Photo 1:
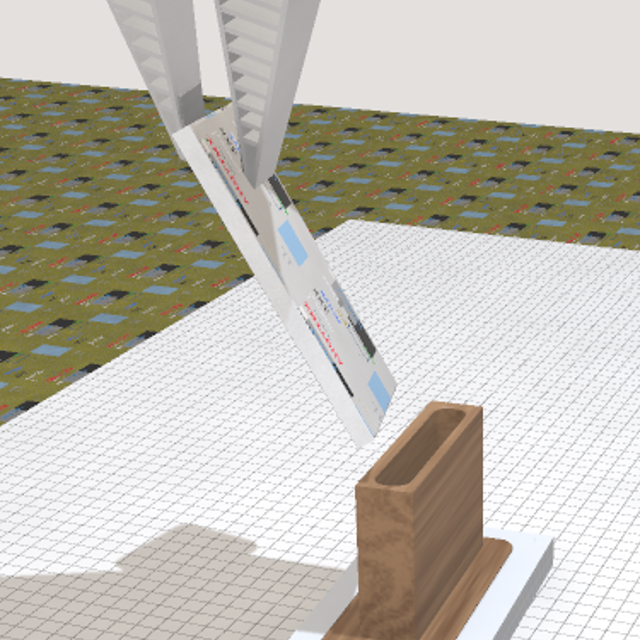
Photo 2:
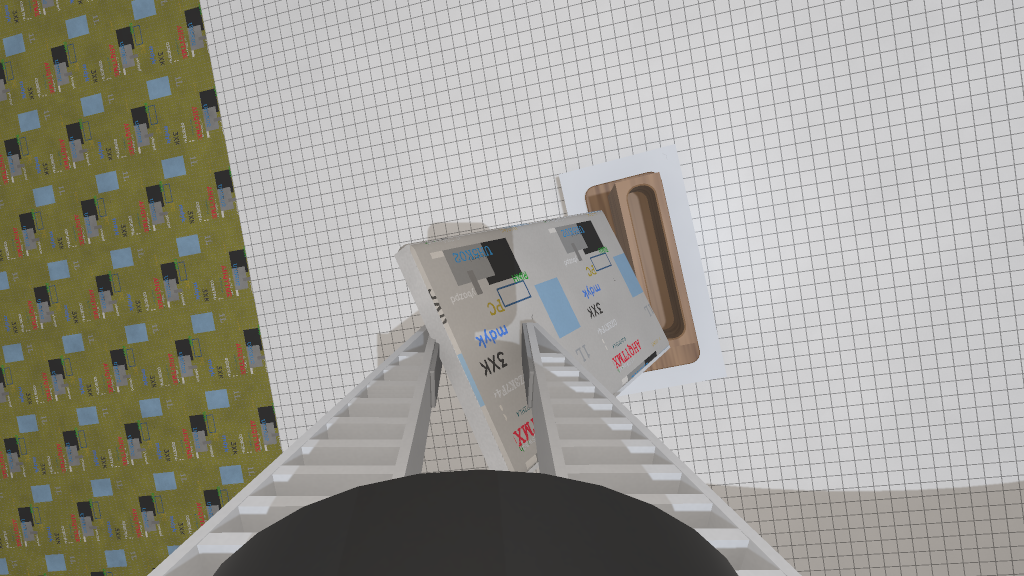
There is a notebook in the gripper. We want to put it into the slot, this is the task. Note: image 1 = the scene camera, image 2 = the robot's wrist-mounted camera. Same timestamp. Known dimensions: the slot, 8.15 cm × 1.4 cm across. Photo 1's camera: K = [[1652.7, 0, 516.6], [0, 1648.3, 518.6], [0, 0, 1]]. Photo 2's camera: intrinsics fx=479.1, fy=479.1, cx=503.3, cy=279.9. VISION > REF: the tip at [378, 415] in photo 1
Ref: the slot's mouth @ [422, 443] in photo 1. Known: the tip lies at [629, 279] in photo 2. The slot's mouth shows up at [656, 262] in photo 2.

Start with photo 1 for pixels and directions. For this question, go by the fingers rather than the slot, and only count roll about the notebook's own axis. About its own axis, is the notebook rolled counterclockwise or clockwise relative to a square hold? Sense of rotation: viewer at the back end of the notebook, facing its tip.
Counterclockwise
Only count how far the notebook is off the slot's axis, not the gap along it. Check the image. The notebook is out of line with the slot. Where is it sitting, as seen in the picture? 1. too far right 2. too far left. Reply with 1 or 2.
2
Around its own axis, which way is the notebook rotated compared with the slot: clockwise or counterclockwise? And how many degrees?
15° counterclockwise
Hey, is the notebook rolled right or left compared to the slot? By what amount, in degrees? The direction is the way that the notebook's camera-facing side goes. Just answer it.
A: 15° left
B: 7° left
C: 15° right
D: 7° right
C
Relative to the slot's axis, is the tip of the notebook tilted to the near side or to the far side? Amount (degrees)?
9° to the near side
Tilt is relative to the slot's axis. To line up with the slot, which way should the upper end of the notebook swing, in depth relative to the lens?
Toward the lens
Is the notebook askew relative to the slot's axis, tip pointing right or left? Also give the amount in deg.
28° right
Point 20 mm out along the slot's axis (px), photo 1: [421, 396]
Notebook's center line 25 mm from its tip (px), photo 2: [607, 290]
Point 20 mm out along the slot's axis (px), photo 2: [662, 263]
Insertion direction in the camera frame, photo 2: [0.15, -0.06, 0.99]
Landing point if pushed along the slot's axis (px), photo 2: [626, 278]
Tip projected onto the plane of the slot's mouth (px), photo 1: [379, 443]
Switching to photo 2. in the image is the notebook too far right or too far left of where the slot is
too far left
